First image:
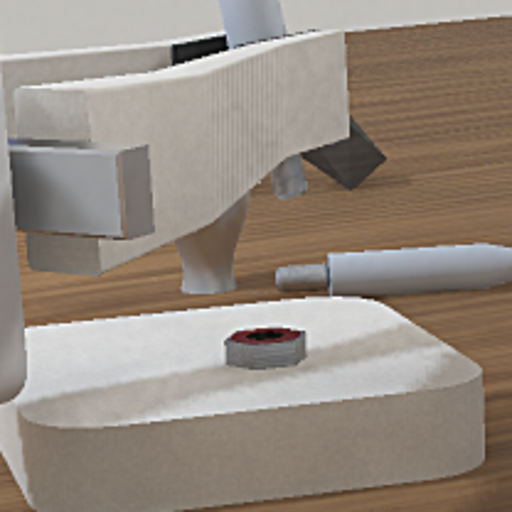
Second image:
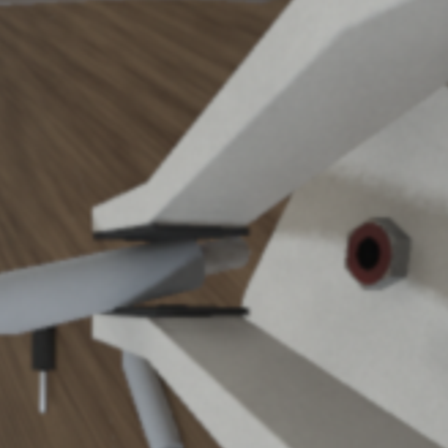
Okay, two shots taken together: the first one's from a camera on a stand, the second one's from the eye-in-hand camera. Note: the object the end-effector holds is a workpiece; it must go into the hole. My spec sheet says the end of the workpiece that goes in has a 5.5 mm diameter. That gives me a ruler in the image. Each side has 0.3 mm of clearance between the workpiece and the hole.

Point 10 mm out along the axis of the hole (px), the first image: (261, 274)
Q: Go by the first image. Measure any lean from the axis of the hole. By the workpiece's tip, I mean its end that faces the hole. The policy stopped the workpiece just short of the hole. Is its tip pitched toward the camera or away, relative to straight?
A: Its tip is pitched toward the camera.
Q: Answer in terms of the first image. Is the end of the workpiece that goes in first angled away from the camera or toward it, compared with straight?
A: toward
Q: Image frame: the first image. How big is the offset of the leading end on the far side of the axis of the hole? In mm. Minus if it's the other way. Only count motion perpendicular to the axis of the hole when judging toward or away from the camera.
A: +6.5
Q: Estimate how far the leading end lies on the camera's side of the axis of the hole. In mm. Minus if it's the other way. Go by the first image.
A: -6.5
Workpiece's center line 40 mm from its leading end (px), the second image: (29, 298)
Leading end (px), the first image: (292, 197)
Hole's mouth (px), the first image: (265, 335)
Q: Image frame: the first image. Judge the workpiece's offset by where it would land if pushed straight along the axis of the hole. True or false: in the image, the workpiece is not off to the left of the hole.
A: True
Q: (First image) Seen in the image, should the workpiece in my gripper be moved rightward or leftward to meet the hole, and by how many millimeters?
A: Leftward, 5.6 mm
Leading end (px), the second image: (242, 250)
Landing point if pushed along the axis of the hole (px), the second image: (335, 252)
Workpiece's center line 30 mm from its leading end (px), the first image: (251, 11)
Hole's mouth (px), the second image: (368, 253)
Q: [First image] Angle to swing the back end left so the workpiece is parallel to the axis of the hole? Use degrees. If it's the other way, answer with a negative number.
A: -9
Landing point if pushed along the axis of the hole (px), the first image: (299, 325)
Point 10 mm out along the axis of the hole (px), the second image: (323, 252)
